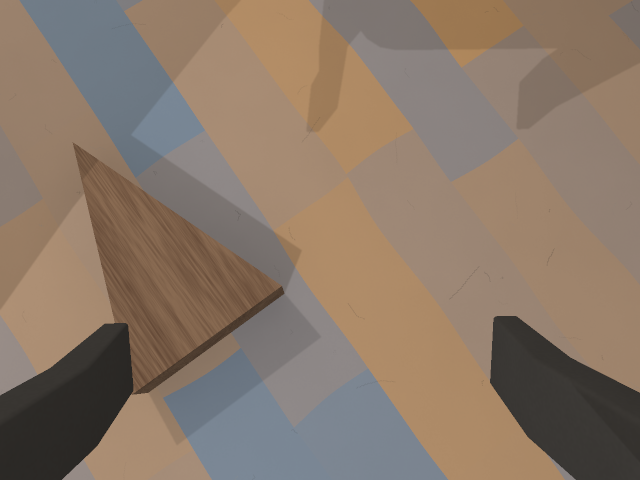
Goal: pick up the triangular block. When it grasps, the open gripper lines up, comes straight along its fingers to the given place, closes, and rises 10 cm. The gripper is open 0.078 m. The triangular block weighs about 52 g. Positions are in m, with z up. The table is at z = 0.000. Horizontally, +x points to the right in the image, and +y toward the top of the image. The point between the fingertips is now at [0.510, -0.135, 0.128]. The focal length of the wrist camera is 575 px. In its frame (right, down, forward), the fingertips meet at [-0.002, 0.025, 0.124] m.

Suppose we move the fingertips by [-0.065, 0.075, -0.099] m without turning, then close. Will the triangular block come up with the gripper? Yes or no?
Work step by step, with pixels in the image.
Open fingertips: [59, 178] and [250, 175]
Their height above the table: 0.029 m
Way in: clear.
Between the pads: nothing. They close 0.003 m short of it.
Answer: No
